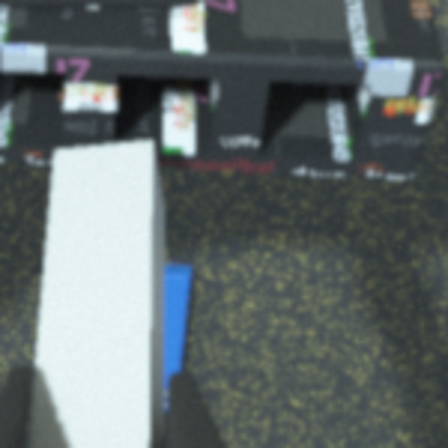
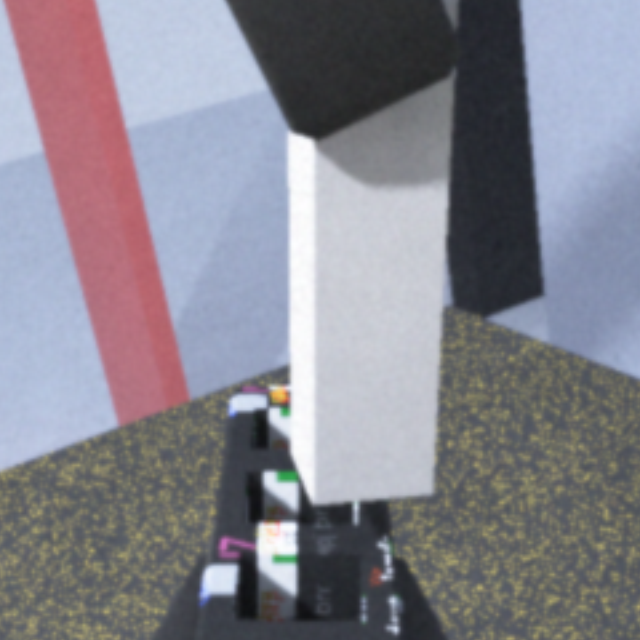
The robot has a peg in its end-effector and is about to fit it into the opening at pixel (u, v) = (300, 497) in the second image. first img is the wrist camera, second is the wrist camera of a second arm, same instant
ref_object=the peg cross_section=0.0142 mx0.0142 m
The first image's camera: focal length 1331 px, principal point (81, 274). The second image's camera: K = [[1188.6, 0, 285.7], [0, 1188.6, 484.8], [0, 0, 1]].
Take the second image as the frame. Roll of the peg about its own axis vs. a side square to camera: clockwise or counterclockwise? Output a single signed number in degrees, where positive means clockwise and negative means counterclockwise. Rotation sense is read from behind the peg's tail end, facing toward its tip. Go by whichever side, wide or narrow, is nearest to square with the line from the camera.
-13
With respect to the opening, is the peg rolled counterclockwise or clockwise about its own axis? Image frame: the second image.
counterclockwise
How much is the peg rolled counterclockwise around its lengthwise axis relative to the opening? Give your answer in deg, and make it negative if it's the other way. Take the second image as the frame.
11
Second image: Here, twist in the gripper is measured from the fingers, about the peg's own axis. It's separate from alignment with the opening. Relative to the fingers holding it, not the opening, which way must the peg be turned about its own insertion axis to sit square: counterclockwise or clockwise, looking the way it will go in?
Clockwise
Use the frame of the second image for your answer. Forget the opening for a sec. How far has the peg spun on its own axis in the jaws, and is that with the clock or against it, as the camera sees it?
11 degrees against the clock
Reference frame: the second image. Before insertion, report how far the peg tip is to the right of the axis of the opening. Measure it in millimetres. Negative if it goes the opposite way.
7
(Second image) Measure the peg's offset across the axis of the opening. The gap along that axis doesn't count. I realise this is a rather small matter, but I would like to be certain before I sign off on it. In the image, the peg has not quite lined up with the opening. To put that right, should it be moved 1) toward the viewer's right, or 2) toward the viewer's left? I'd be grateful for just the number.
2
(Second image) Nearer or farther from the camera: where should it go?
farther
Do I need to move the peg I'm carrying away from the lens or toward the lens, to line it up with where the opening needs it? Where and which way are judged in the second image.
I need to move it away from the lens.
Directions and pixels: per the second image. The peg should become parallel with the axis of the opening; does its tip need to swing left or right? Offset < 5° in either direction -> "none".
none
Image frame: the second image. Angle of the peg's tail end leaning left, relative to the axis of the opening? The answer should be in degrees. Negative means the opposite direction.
1
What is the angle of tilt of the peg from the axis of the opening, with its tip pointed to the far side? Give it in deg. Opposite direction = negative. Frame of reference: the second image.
0
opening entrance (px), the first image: (163, 115)
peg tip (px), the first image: (111, 181)
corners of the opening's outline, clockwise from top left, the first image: (116, 74), (218, 78), (209, 154), (112, 149)
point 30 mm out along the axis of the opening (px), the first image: (163, 263)
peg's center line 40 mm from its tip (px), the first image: (101, 394)
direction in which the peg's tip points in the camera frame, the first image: [0.05, -0.73, 0.69]
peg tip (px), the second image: (359, 472)
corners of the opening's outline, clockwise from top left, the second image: (247, 471), (355, 472), (359, 524), (241, 523)
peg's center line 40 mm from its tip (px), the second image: (366, 135)
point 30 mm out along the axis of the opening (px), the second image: (303, 272)
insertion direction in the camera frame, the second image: [-0.01, 0.89, 0.45]
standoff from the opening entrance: 7 mm
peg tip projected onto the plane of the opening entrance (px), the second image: (357, 524)
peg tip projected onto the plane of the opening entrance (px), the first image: (112, 149)
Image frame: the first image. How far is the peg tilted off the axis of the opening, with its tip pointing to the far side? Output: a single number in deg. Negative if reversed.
1
